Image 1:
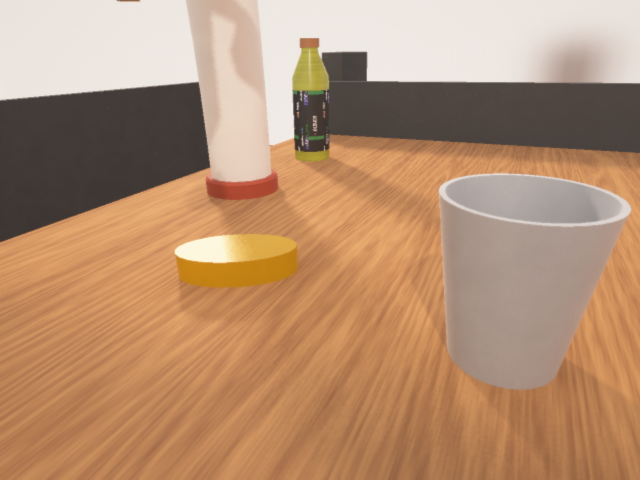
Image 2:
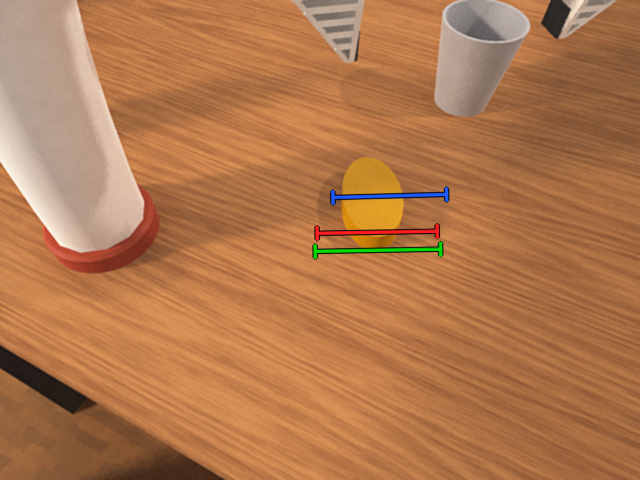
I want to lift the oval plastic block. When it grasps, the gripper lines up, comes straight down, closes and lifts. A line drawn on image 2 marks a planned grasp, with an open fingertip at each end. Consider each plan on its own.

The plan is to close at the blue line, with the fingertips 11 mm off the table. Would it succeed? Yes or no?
Yes

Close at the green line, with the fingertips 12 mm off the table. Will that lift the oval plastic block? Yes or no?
No
